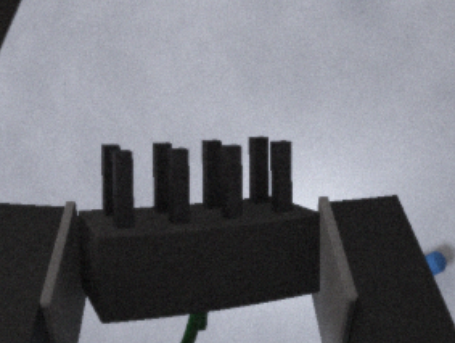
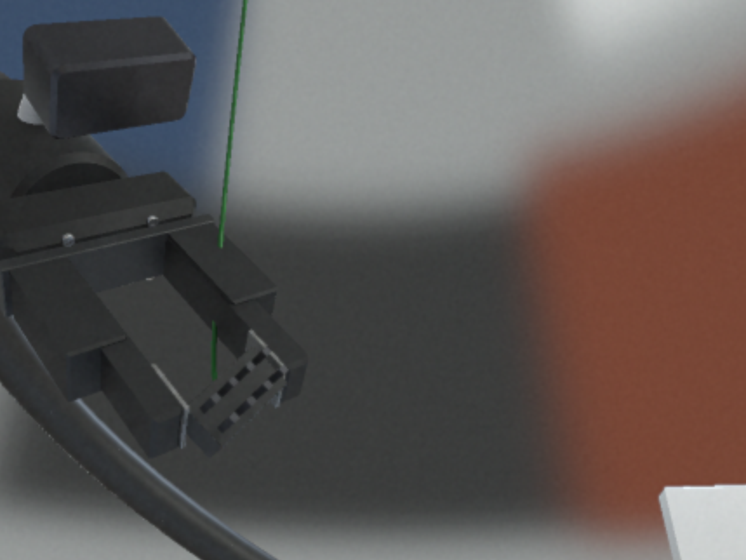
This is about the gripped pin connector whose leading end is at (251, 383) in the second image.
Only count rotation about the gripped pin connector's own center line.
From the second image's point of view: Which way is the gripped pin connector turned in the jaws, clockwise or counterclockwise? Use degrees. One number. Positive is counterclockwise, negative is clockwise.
19.1
